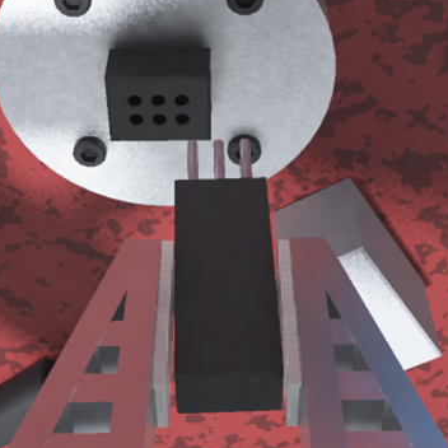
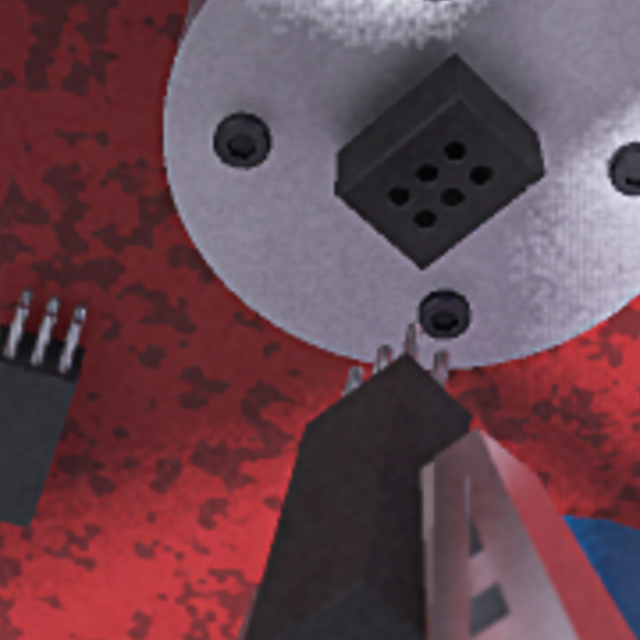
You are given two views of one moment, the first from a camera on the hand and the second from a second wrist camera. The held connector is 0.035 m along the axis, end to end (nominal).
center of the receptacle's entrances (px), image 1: (158, 110)
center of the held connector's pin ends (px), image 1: (218, 151)
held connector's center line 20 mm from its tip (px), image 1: (224, 274)
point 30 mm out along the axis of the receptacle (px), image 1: (146, 253)
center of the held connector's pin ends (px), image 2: (399, 364)
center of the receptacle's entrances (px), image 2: (440, 187)
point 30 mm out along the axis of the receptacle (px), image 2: (454, 395)
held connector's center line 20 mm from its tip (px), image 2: (370, 510)
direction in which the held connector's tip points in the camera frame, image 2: [0.12, -0.47, 0.87]
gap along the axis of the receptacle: 15 mm
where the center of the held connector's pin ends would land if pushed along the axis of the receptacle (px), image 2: (397, 267)
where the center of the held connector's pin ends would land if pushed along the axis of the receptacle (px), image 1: (218, 89)

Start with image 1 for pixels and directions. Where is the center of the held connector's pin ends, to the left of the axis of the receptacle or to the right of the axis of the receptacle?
right

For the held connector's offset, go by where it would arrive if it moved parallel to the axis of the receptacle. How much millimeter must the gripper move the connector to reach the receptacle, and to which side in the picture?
9 mm to the left

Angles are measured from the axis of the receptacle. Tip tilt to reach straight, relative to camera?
8° away from the camera.

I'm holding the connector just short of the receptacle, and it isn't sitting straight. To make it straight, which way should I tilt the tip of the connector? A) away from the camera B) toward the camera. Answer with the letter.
A

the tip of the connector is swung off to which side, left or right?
left

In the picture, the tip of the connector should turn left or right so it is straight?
right

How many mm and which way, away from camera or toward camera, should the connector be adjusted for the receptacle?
4 mm away from the camera.

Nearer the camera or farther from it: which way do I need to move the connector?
Farther from it.
